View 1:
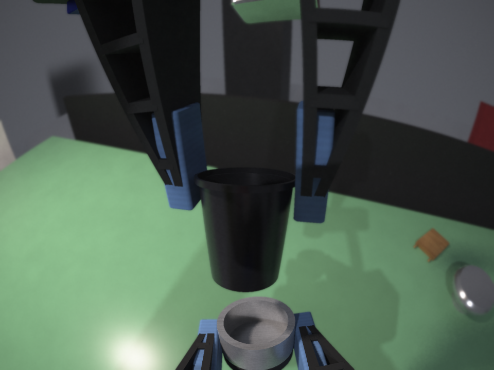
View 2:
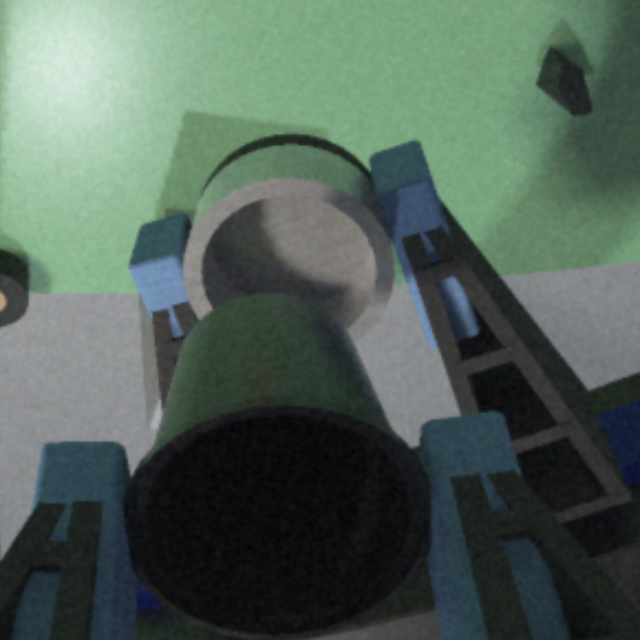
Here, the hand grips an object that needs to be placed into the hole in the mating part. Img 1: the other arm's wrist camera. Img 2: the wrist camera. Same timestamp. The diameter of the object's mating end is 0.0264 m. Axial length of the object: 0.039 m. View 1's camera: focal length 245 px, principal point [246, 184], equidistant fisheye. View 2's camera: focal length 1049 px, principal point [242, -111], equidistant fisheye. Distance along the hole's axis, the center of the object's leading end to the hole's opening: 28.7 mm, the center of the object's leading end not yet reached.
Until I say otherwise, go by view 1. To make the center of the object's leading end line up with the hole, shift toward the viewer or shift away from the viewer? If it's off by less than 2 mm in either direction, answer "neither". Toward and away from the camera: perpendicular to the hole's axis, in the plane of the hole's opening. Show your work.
View 1: leading end at [245, 272], hole at [255, 320]
View 2: leading end at [268, 373], hole at [288, 274]
Let g be the gap along the axis, d the offset away from view 1's camera, and s the offset to the right in view 1
s ≈ -2.8 mm
In view 1 it looks 19.4 mm out along the axis: 0.7 g + 0.71 d + 0.01 s = 19.4
In view 2 it looks 14.8 mm out along the axis: 0.45 g - 0.83 d - 0.34 s = 14.8
Solving: g = 28.8 mm, d = -1.1 mm
So: neither
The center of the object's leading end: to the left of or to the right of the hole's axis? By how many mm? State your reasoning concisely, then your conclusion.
Leading end at [245, 272], hole at [255, 320]
Gap along the axis ≈ 28.7 mm
Pushed straight in, it lands at [249, 322]
Its miss has a component of 6.2 px to the left
Scale that way ≈ 2.21 px/mm
Offset = 6.2 / 2.21 = 2.8 mm
So: Left, 2.8 mm
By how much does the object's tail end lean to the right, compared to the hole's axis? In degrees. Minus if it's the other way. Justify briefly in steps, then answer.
Leading end at [245, 272]
30 mm back along its center line: [246, 199]
If it were straight, that would be at [238, 199]
The difference has a component of 7.4 px to the right
At about 2.88 px/mm, that's 7.4 / 2.88 = 2.6 mm
Its tail end leans asin(2.6 / 30) = 5° that way, so its leading end points to the left
So: 5
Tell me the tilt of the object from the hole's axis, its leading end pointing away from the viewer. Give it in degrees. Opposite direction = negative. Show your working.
If it were straight, the object would be seen about 56° from end-on
It's seen about 57° from end-on
Its tail end leans 57 - 56 = 1° away from the viewer, so its leading end points toward the viewer
So: -1
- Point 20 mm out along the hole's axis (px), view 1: [253, 287]
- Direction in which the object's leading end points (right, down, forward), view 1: [-0.02, 0.98, 0.21]
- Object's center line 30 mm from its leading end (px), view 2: [276, 490]
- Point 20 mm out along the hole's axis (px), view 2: [285, 332]
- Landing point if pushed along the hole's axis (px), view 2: [275, 285]
